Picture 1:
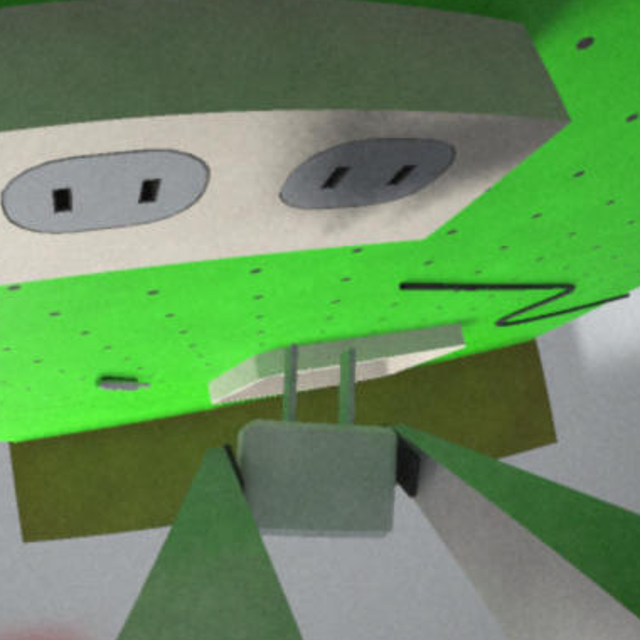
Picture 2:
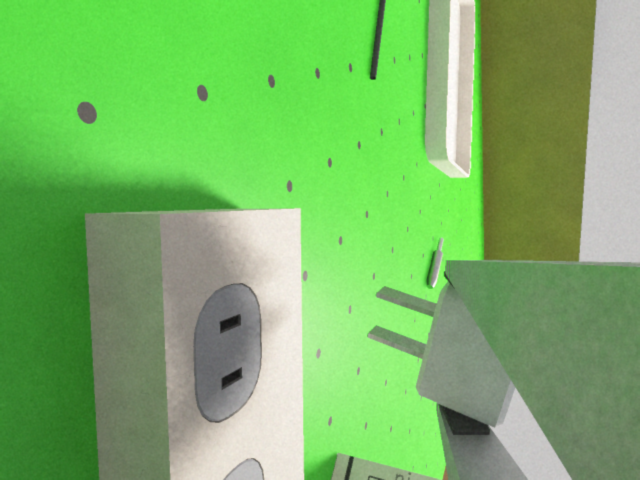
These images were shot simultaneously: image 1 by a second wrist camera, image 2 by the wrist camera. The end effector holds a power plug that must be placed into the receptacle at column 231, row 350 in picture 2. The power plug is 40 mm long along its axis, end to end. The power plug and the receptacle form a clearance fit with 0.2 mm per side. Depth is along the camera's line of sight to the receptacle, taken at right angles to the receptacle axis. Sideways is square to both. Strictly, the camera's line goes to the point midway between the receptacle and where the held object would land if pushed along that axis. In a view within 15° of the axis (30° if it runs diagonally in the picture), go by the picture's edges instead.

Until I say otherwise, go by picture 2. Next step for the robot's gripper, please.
Tilt the power plug's rear end 13° toward the top of the picture and 4° toward the viewer, pivoting on its leading end. Turn it 7° clockwise, as seen from its rear end. Move the power plug 14.4 mm toward the bottom of the picture and 37.7 mm toward the viewer. Then slide it straight in.
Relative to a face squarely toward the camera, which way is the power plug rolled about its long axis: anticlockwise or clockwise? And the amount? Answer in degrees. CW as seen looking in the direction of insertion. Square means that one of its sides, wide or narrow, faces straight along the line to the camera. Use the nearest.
26° anticlockwise
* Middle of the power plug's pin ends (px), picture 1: (319, 348)
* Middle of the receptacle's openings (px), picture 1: (369, 176)
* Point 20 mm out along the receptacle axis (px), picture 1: (403, 293)
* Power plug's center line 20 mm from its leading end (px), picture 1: (316, 441)
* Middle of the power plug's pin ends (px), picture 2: (374, 311)
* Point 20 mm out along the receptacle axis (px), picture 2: (309, 364)
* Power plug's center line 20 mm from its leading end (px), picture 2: (443, 336)
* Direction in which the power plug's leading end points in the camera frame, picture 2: [-0.87, -0.27, 0.41]
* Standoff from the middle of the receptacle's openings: 19.9 mm
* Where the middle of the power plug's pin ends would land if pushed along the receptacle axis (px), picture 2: (312, 304)
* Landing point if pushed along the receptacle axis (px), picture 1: (300, 261)
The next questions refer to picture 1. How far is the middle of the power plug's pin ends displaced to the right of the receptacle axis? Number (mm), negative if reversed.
-17.2
